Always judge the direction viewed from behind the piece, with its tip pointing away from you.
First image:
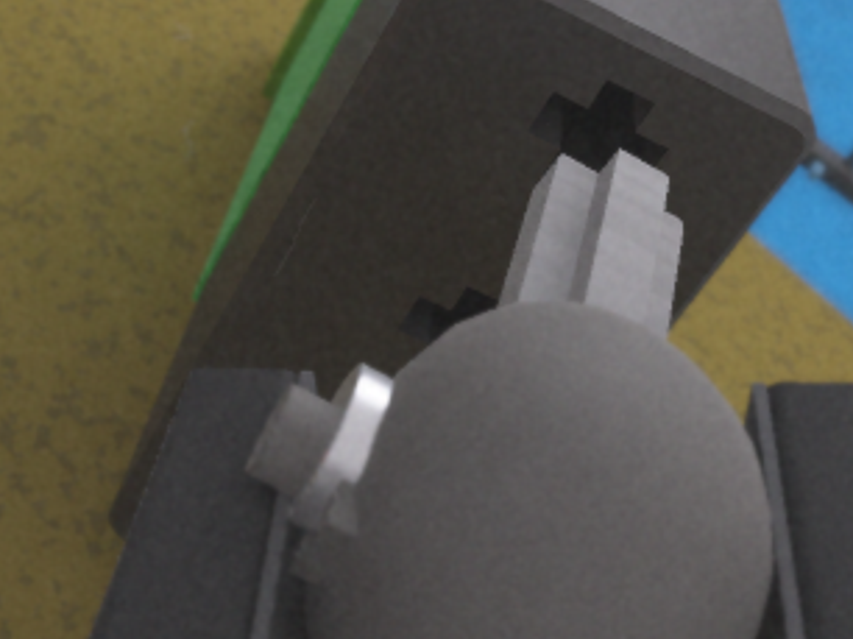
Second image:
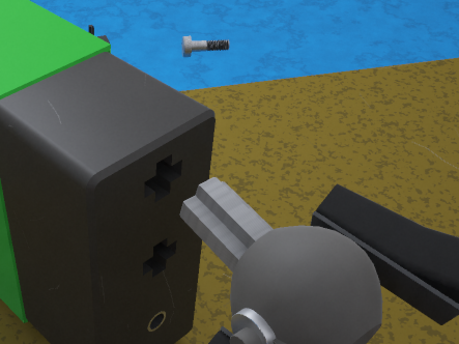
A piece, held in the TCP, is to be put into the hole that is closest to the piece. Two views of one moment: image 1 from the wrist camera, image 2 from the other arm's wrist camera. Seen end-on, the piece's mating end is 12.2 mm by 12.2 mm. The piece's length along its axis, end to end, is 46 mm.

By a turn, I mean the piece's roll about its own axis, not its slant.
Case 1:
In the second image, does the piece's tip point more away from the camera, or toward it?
away
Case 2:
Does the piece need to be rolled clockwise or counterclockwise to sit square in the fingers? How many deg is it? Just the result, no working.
counterclockwise, 27 degrees
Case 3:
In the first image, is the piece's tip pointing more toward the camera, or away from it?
away
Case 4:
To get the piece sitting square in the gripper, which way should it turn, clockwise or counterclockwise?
counterclockwise
